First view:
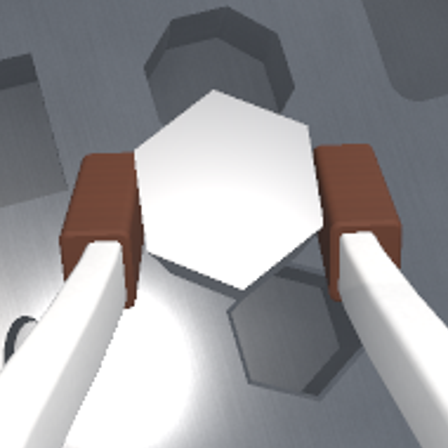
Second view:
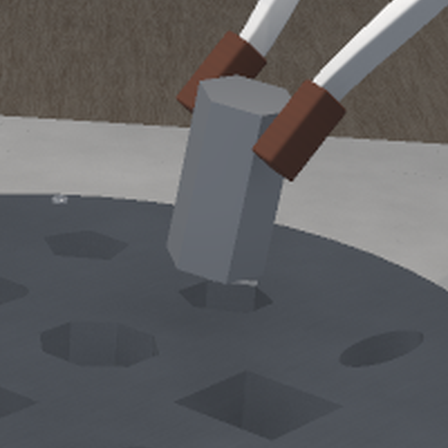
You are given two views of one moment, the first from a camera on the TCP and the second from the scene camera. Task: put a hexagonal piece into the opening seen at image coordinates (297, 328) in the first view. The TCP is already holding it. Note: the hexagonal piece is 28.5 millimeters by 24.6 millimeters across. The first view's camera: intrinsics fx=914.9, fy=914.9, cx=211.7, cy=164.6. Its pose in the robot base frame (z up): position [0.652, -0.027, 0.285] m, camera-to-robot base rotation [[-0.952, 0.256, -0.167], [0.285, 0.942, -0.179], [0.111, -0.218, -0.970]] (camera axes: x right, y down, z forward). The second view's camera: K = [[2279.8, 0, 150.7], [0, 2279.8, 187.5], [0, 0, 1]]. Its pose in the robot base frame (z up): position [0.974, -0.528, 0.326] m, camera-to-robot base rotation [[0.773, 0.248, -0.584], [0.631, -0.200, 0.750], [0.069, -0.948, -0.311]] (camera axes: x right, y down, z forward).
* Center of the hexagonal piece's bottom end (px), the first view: [229, 228]
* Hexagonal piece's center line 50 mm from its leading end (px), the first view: [227, 187]
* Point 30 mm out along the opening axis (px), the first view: [331, 321]
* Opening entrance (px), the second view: [226, 294]
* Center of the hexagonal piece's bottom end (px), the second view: [214, 260]
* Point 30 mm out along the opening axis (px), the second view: [234, 196]
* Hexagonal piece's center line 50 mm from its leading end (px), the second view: [249, 95]
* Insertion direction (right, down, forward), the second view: [-0.07, 0.95, 0.31]
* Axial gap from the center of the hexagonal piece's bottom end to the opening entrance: 18.8 mm
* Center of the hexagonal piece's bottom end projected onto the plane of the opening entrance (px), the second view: [209, 323]
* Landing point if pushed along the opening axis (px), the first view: [218, 241]
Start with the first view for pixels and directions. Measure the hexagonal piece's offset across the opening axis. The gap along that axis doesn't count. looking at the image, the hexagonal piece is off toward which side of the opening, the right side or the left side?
the left side
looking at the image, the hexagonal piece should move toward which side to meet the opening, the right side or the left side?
the right side
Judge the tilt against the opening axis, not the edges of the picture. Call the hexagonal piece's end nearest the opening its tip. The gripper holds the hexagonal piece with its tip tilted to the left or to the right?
The tip is tilted to the right.
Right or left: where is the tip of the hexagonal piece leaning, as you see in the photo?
right
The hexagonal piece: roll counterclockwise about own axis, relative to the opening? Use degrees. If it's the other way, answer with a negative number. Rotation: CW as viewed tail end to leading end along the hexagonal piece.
-8
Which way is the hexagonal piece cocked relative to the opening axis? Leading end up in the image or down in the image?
Up
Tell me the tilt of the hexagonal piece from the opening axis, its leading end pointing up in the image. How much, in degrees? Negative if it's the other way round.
2
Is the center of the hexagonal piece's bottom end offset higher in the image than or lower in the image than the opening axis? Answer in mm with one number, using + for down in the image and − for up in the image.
-18.3
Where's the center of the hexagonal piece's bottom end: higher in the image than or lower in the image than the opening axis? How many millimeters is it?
Higher, 18.3 mm
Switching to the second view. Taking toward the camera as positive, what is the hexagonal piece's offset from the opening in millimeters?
24.5 mm
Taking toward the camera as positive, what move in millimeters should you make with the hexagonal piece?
-24.5 mm
